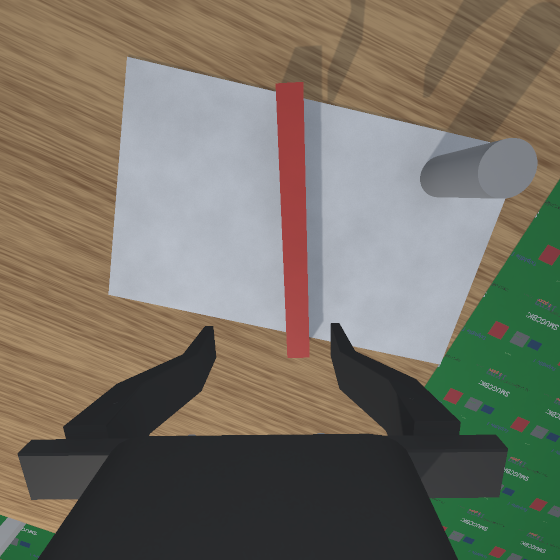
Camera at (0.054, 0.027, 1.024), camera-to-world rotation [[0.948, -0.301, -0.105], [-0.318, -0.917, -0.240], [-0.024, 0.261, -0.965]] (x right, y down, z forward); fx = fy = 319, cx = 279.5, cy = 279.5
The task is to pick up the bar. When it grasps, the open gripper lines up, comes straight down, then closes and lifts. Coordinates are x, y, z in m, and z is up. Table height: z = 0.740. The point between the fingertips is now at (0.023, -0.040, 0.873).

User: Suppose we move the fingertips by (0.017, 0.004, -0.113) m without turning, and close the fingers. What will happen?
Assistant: It's held firmly, and lifts cleanly.

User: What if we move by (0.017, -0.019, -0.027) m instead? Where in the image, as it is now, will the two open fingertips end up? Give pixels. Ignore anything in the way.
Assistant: (262, 341) and (361, 338)

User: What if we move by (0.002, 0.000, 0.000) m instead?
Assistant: (218, 341) and (333, 338)

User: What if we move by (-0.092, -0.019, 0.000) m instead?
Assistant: (75, 417) and (180, 415)

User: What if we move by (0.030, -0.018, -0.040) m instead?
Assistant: (281, 325) and (374, 323)
